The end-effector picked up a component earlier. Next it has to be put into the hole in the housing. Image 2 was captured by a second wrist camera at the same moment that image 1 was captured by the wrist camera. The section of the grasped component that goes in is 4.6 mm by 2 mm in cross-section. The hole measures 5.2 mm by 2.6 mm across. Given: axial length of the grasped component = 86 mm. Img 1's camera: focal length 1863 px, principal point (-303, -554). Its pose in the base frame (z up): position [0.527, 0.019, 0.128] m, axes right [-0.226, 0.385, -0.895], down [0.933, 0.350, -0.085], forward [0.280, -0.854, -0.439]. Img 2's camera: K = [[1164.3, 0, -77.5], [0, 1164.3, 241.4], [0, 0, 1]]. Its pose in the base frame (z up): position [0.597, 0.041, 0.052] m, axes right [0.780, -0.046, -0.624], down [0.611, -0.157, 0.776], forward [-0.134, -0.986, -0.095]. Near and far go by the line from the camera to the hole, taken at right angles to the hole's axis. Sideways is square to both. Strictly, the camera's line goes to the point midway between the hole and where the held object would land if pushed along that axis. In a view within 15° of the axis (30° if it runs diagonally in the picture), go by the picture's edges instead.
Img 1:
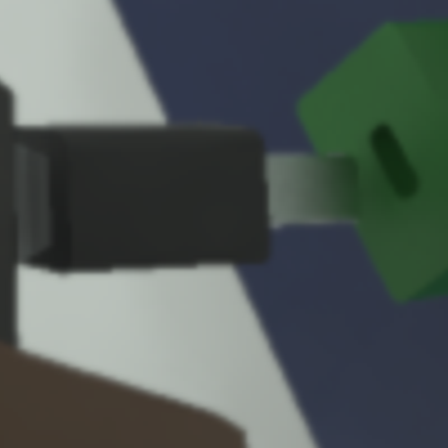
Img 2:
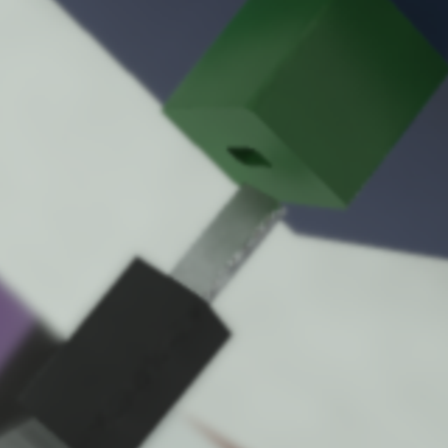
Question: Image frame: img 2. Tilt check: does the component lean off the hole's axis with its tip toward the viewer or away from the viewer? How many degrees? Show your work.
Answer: If it were straight, the component would be seen about 73° from end-on
It's seen about 76° from end-on
Its tail end leans 76 - 73 = 3° away from the viewer, so its tip points toward the viewer
=> toward, 3°

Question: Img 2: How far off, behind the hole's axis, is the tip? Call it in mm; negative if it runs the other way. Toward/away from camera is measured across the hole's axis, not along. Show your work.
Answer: Img 2: tip at (265, 196), hole at (248, 156)
Img 1: tip at (350, 187), hole at (393, 161)
Let g be the gap along the axis, d the offset away from img 2's camera, and s the offset to the right in img 2
s ≈ 3.2 mm
In img 2 it looks 1.9 mm out along the axis: 0.95 g + 0.31 d - 0.01 s = 1.9
In img 1 it looks 1.4 mm across the axis (down is positive): -0.65 d + 0.76 s = 1.4
Solving: g = 1.5 mm, d = 1.6 mm
=> 1.6

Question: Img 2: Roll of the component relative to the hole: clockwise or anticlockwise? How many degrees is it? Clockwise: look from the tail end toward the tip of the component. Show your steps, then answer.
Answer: Across its tip, its midline runs from (244, 185) to (286, 208)
Matched to the hole, that would run from (251, 193) to (278, 199)
So it's rolled about 31° clockwise
=> clockwise, 31°
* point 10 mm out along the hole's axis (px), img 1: (288, 173)
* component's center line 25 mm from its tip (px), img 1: (63, 196)
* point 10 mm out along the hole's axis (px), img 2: (178, 247)
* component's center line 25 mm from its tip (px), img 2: (81, 420)
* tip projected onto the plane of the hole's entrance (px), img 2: (275, 183)
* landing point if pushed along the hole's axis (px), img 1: (365, 185)

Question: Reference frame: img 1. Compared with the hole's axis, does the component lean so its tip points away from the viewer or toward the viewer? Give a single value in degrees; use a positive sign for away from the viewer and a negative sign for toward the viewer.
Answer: -2
